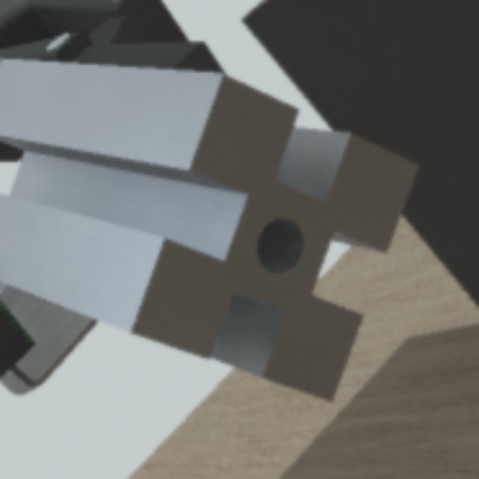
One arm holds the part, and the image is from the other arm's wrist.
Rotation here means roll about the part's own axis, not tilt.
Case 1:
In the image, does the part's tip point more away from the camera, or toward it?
toward
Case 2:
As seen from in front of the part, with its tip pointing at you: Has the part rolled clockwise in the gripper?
no
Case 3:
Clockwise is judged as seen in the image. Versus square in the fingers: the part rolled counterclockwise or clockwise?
counterclockwise
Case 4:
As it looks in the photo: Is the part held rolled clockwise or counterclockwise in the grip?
counterclockwise
